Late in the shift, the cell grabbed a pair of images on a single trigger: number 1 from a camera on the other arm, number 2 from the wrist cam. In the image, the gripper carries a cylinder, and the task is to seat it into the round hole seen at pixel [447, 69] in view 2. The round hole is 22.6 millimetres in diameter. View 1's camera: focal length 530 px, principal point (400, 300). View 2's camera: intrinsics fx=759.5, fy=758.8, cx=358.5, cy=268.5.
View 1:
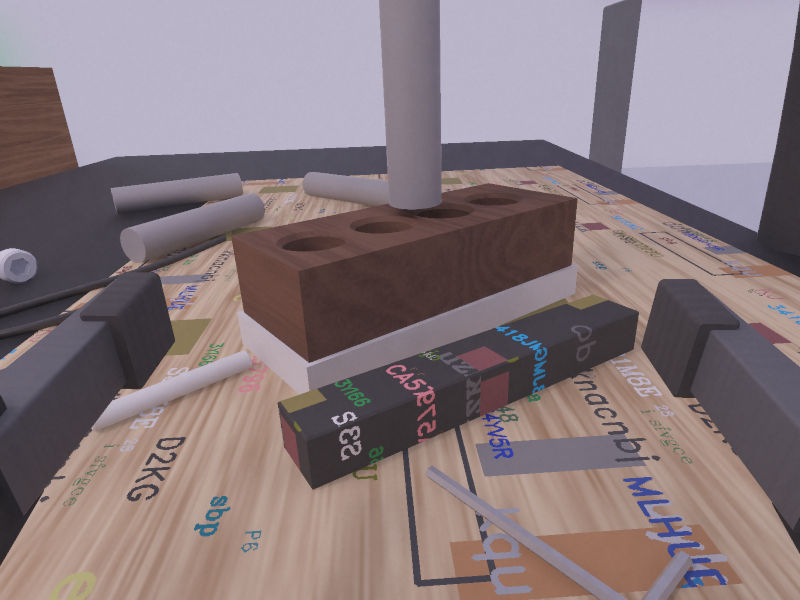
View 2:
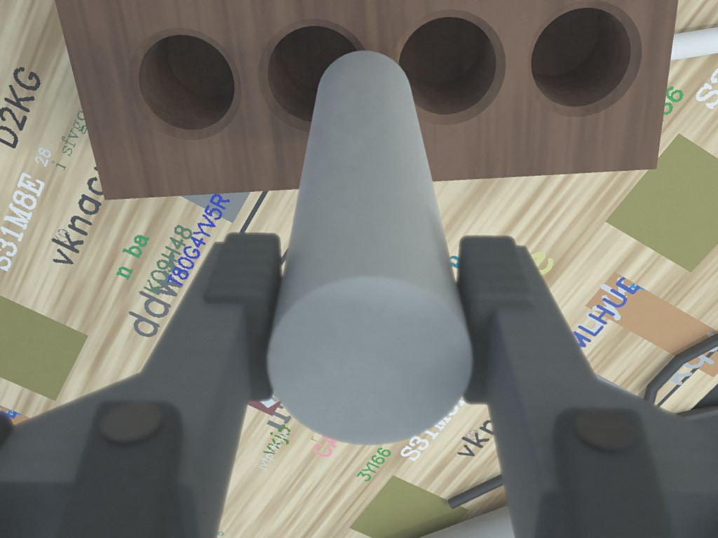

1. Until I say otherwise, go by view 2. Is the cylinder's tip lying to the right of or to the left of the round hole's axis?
Left
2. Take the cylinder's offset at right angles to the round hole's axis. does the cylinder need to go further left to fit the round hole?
no
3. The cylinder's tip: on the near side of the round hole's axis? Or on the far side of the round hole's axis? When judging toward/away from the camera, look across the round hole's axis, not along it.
Far side
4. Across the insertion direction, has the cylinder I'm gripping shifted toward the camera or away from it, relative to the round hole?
It has shifted away from the camera.
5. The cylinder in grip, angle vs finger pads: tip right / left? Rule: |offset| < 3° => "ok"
ok
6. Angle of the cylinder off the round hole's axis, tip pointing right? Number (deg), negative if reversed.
-1
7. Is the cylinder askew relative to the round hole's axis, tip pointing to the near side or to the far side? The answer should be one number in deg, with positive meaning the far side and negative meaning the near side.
+1
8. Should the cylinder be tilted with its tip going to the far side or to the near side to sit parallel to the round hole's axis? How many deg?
Near side, 1°
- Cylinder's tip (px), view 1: (415, 202)
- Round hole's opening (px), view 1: (383, 224)
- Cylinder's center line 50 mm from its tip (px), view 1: (411, 69)
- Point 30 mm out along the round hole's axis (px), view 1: (379, 143)
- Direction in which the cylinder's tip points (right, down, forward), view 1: [0.04, 0.91, 0.41]
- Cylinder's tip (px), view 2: (364, 98)
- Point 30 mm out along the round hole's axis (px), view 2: (460, 108)
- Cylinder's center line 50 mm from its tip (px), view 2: (365, 177)
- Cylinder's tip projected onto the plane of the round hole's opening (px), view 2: (364, 93)
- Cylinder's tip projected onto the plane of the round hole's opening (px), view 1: (415, 213)
